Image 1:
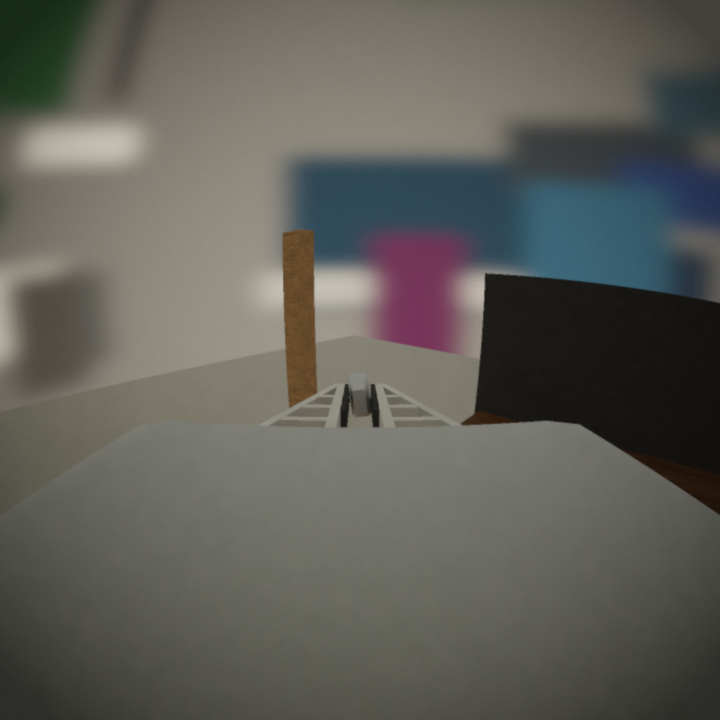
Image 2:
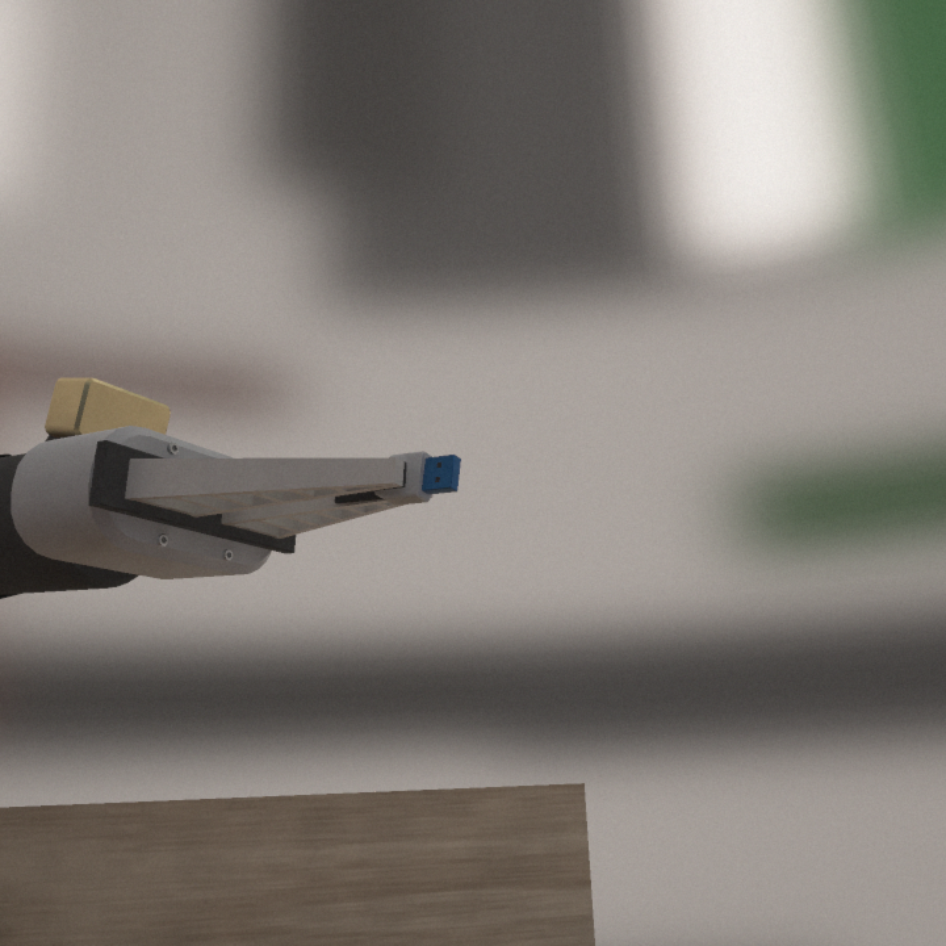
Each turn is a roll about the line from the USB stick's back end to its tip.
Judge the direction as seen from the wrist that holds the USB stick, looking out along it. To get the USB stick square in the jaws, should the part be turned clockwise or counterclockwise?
Clockwise
